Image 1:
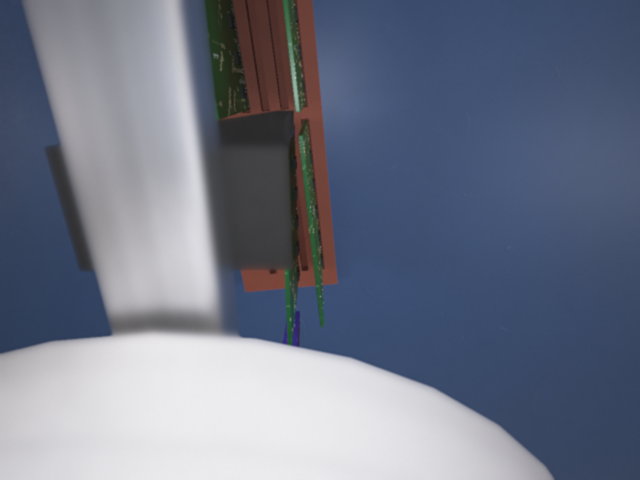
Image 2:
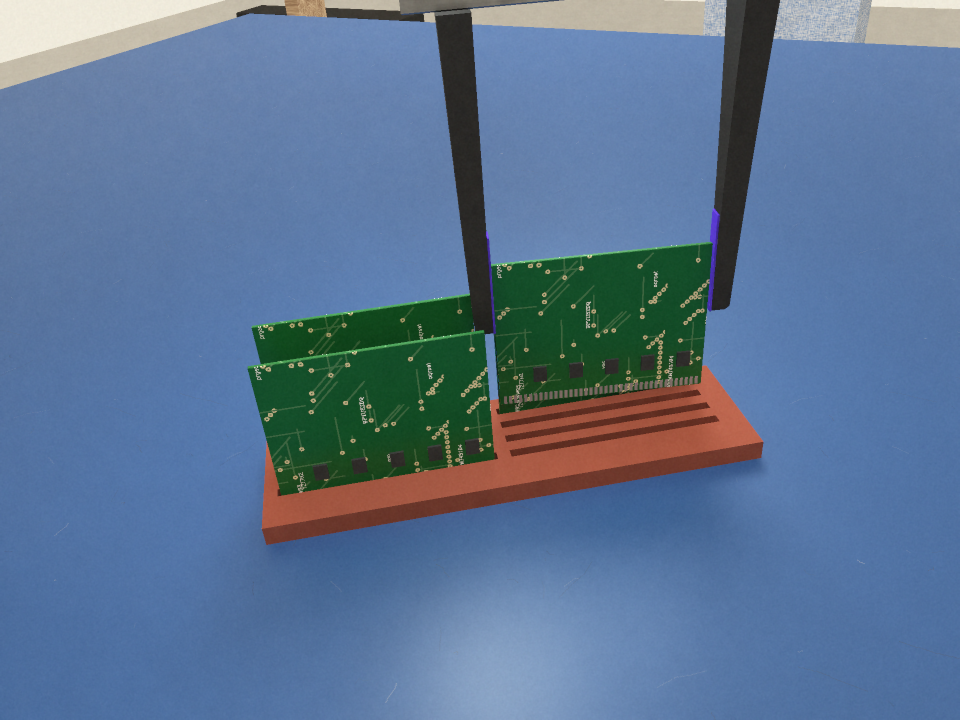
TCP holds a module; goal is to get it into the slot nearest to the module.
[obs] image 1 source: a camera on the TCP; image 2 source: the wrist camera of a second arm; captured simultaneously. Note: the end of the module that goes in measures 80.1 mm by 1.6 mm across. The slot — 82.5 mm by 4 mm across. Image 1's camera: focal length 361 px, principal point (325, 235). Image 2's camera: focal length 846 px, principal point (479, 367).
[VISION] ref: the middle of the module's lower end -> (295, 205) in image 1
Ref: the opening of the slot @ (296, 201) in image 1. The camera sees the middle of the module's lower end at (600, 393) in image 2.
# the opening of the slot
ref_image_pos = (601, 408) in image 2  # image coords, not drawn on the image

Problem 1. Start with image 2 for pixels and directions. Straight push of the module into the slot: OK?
Not yet. Turn the module 5 degrees counterclockwise, as seen from its back end. Then guide it straight in.

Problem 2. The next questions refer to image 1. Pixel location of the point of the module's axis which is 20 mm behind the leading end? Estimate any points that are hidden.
(293, 218)

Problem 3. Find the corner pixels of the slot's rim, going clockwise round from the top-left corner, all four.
(282, 120), (290, 120), (308, 270), (301, 271)

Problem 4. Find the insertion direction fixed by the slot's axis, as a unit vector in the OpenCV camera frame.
[-0.02, -0.38, 0.92]

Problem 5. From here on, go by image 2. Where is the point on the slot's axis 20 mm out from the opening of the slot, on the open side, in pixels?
(601, 366)

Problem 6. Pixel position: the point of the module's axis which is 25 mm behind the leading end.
(601, 339)

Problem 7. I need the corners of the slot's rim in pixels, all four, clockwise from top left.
(500, 422), (697, 389), (701, 394), (502, 428)

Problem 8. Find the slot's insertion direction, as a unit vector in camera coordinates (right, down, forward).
[0.07, 0.83, 0.55]

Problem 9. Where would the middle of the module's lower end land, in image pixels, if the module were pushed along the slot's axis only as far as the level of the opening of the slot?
(600, 408)

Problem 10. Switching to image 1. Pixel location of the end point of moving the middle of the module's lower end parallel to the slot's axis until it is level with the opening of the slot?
(296, 201)

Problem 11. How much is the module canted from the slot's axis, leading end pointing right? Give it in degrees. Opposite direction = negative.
0
